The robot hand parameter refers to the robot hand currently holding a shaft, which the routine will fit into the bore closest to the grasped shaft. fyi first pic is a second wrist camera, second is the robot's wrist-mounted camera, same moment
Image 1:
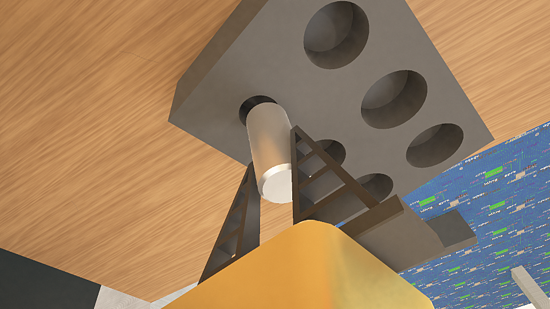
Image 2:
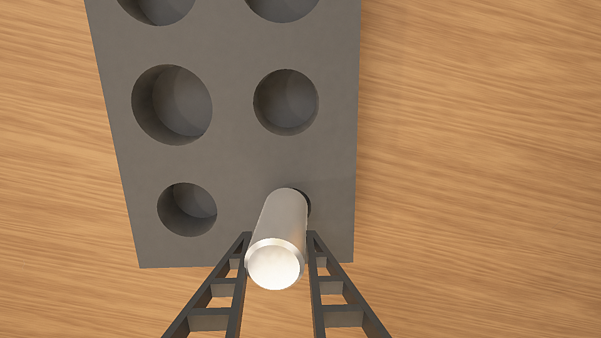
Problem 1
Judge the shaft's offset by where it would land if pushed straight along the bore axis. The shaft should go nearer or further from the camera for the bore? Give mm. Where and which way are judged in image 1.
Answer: Nearer, 1.4 mm.
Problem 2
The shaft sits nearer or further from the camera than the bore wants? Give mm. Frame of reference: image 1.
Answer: Further, 1.4 mm.
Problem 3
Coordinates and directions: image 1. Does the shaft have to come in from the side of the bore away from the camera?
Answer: Yes
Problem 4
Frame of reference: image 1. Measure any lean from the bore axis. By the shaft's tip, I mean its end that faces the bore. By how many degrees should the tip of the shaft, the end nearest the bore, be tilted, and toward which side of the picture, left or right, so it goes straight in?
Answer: 3° to the right
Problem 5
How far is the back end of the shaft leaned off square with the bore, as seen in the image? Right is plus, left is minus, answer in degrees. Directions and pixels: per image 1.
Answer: 3°
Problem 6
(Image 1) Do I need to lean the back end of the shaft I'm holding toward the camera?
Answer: No.
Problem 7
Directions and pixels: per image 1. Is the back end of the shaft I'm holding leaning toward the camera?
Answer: Yes.
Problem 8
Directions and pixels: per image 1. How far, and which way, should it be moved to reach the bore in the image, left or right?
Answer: 3.7 mm left
